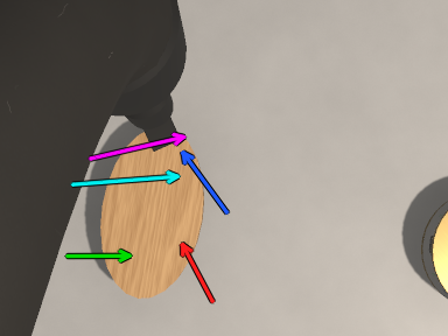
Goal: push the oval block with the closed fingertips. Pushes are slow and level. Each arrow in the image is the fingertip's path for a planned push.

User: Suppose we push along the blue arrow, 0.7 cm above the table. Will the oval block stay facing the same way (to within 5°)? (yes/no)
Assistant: no
